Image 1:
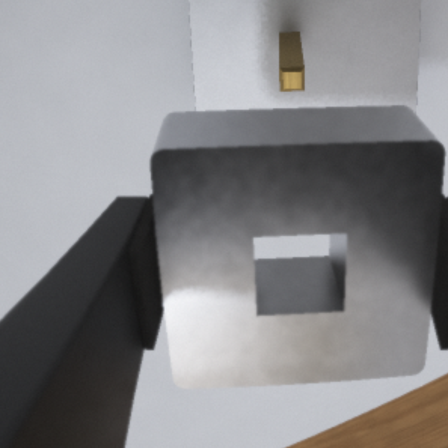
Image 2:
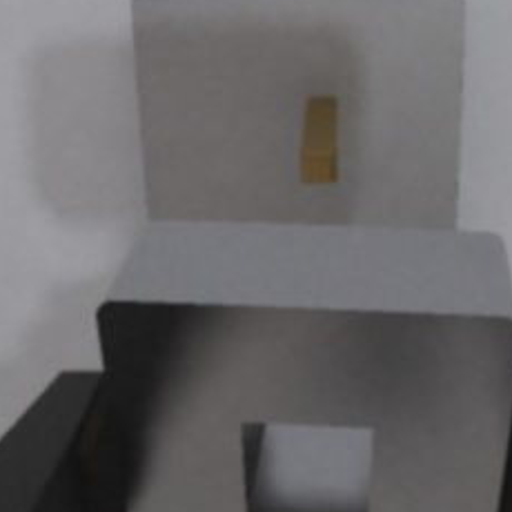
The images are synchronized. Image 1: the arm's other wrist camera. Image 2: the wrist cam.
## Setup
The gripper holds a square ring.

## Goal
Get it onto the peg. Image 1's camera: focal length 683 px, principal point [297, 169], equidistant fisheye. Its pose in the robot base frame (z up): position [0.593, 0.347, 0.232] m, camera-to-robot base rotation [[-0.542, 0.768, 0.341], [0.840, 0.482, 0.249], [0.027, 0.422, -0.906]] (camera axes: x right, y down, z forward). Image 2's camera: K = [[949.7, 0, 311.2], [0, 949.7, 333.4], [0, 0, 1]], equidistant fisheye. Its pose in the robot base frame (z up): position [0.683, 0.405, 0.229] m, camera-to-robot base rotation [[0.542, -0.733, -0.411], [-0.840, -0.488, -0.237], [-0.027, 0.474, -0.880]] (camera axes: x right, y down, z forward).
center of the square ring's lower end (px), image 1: [290, 223]
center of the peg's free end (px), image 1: [292, 80]
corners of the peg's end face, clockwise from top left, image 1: [283, 72], [300, 71], [301, 88], [283, 89]
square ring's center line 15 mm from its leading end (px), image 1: [299, 269]
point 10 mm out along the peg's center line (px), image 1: [292, 92]
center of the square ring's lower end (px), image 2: [320, 377]
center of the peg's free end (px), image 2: [318, 168]
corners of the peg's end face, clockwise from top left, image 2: [305, 156], [331, 156], [331, 180], [306, 180]
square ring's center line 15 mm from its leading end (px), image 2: [308, 464]
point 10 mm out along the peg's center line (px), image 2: [317, 186]
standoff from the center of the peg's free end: 74.2 mm
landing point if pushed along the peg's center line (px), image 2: [328, 167]
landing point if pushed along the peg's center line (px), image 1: [285, 81]
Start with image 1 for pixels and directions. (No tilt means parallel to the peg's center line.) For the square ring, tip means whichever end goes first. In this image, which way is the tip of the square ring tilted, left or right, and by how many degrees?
Left, 3.7 degrees
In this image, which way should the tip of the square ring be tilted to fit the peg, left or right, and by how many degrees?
Right, 3.7 degrees
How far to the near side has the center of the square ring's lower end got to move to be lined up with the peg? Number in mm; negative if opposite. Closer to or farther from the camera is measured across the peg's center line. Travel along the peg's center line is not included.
0.1
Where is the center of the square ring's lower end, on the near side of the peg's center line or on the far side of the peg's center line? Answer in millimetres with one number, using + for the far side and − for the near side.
0.1
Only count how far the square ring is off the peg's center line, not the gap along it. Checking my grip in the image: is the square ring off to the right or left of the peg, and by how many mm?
Left, 1.7 mm
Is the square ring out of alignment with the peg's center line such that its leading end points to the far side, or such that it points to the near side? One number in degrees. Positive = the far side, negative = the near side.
3.7
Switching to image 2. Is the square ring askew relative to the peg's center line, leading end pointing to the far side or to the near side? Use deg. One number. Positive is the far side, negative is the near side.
-4.0
